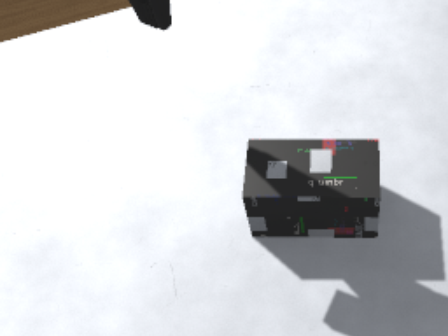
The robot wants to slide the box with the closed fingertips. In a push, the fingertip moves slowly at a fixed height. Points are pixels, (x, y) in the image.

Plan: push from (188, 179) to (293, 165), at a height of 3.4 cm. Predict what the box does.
It slides, and turns clockwise by about 15° (seen from above).
